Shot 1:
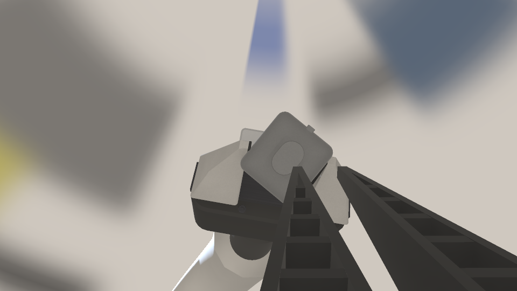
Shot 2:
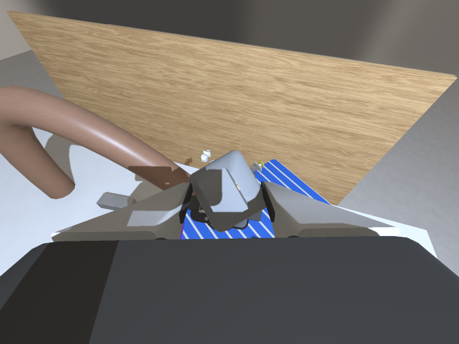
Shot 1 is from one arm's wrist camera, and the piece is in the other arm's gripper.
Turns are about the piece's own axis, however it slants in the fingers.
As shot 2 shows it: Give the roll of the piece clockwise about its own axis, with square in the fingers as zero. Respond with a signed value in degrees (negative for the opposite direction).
-29
